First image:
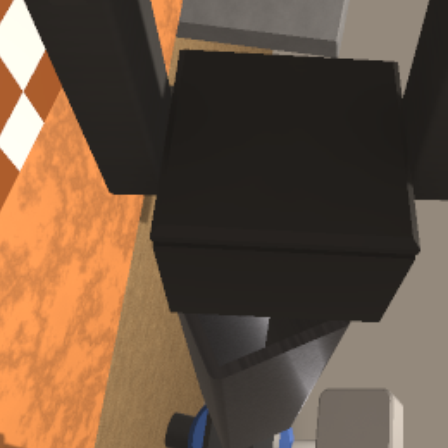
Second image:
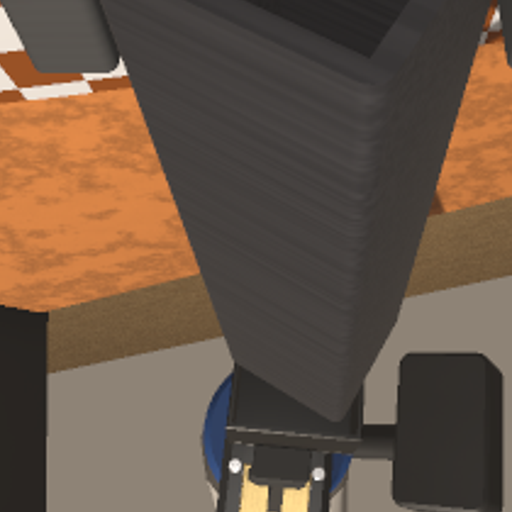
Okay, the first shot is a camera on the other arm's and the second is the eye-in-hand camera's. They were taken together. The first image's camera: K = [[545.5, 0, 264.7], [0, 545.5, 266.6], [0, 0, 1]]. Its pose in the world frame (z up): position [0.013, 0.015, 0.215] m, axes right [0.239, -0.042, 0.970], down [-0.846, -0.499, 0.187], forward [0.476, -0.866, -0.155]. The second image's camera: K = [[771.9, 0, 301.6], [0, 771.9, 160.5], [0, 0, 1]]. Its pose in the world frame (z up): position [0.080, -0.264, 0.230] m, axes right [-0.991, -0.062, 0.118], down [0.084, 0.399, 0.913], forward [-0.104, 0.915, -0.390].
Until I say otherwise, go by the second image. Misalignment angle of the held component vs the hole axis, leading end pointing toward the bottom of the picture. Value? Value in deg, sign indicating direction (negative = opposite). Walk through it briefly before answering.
Leading end at (315, 335)
50 mm back along its center line: (314, 256)
If it were straight, that would be at (333, 259)
The difference has a component of 2.9 px toward the top of the picture
At about 5.2 px/mm, that's 2.9 / 5.2 = 0.6 mm
Its back end leans asin(0.6 / 50) = 1° that way, so its leading end points toward the bottom of the picture
=> 1
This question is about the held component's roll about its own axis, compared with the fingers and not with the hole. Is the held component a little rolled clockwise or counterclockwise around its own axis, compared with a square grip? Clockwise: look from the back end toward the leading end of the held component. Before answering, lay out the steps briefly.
Across its leading end, its midline runs from (262, 304) to (371, 368)
Square in the fingers, that would run from (252, 335) to (378, 335)
So it's rolled about 31° clockwise
=> Clockwise
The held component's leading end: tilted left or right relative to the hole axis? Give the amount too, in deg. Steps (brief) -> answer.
Leading end at (315, 335)
50 mm back along its center line: (314, 256)
If it were straight, that would be at (333, 259)
The difference has a component of 19.1 px left
At about 5.52 px/mm, that's 19.1 / 5.52 = 3.5 mm
Its back end leans asin(3.5 / 50) = 4° that way, so its leading end points right
=> 4° right
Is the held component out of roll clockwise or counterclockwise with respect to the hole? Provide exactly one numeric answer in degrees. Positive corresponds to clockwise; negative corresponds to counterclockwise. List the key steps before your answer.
Across its leading end, its midline runs from (262, 304) to (371, 368)
Matched to the hole, that would run from (252, 331) to (378, 340)
So it's rolled about 26° clockwise
=> 26
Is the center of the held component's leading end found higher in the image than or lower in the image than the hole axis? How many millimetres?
3.3 mm higher
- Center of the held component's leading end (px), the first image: (254, 284)
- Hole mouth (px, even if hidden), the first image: (277, 230)
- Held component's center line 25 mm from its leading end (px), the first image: (251, 324)
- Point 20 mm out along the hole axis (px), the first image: (271, 282)
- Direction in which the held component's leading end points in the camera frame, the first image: [0.04, -0.42, -0.91]
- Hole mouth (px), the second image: (299, 366)
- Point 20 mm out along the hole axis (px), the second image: (304, 345)
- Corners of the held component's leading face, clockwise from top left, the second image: (294, 255), (400, 314), (339, 426), (227, 358)
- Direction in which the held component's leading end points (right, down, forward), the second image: [0.02, 0.49, 0.87]
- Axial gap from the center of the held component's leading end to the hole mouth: 16.1 mm
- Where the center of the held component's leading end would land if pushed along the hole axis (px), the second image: (311, 353)
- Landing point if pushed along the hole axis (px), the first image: (256, 242)
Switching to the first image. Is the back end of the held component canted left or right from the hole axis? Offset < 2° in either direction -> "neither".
neither
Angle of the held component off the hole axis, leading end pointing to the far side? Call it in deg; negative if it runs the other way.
-4
